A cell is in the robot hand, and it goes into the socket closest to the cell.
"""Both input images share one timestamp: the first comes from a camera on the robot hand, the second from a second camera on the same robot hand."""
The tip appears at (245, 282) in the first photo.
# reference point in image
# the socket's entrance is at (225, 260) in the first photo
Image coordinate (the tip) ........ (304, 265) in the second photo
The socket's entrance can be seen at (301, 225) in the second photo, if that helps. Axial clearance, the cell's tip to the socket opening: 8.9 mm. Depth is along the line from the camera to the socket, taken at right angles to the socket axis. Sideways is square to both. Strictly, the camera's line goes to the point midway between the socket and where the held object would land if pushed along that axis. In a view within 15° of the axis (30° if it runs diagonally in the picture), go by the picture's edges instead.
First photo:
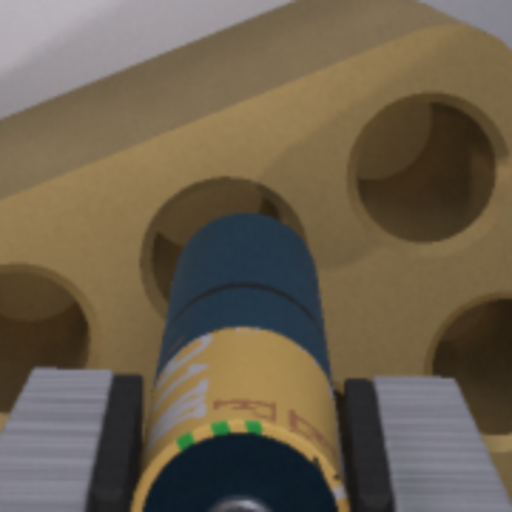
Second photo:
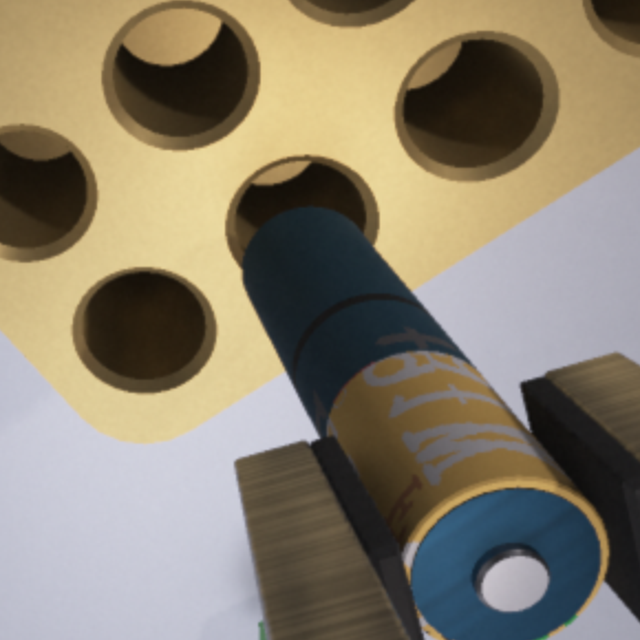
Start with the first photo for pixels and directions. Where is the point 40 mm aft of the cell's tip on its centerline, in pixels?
(241, 460)

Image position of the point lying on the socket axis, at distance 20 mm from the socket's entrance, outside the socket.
(244, 323)

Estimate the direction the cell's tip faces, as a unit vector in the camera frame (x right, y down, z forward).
[0.00, -0.10, 1.00]

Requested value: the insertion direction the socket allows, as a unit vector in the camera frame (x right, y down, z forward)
[-0.11, -0.08, 0.99]

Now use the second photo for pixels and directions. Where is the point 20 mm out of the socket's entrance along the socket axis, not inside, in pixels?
(334, 308)

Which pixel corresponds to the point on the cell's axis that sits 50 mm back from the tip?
(506, 570)

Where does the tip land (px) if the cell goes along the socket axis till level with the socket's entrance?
(291, 231)

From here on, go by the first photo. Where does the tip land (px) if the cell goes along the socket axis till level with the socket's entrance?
(237, 256)

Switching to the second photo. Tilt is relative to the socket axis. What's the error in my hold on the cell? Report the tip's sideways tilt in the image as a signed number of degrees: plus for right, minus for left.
-6°

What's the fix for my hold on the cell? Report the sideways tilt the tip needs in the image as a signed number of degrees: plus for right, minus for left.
6°

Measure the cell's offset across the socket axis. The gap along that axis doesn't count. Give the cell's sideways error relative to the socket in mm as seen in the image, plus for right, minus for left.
-1.3 mm

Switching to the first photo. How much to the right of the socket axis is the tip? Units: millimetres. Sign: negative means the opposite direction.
1.3

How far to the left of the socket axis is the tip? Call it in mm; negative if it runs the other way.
-1.3
